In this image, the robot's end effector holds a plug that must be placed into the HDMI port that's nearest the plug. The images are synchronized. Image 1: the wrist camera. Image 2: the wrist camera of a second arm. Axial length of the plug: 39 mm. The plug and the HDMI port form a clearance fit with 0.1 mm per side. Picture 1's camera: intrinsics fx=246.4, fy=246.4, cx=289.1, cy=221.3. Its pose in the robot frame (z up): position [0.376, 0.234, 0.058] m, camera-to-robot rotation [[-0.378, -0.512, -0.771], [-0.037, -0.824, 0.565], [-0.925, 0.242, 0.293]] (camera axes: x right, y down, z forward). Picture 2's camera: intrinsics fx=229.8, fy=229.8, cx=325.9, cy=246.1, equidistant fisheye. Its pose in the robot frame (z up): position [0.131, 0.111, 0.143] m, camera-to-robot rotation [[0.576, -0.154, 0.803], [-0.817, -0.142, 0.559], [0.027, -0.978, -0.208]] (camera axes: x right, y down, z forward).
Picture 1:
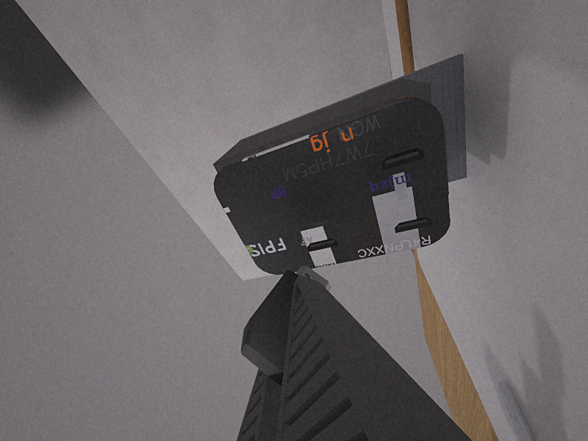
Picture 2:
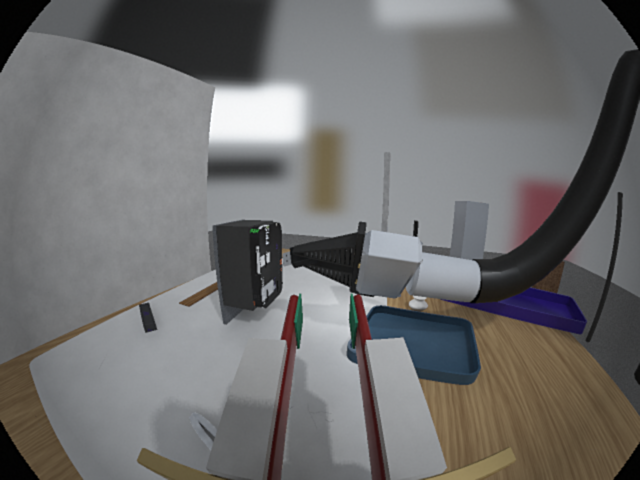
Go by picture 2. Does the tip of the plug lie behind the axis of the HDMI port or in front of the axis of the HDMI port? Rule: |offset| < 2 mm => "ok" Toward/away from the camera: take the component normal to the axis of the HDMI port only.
ok

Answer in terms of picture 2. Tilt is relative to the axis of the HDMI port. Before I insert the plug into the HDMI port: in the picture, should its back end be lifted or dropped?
Dropped

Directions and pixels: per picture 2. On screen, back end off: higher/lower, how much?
Higher, 19°

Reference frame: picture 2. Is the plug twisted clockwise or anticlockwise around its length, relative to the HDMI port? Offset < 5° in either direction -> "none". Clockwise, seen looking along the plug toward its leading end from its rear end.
Clockwise

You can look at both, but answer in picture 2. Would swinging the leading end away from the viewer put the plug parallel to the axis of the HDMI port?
Yes

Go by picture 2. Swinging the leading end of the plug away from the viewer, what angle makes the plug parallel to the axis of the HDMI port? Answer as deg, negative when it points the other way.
4
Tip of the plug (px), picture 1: (315, 276)
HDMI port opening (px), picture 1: (322, 244)
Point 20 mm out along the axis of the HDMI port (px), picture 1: (321, 276)
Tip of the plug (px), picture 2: (283, 260)
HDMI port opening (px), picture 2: (265, 260)
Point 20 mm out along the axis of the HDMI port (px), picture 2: (283, 262)
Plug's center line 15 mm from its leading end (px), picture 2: (297, 256)
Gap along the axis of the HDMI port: 19.7 mm
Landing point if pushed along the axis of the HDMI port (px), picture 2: (265, 258)
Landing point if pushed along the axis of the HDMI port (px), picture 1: (317, 245)

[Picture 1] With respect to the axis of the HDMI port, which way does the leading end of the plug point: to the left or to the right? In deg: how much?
Right, 19°

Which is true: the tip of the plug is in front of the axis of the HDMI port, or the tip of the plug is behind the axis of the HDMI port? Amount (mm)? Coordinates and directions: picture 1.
Behind, 0.7 mm
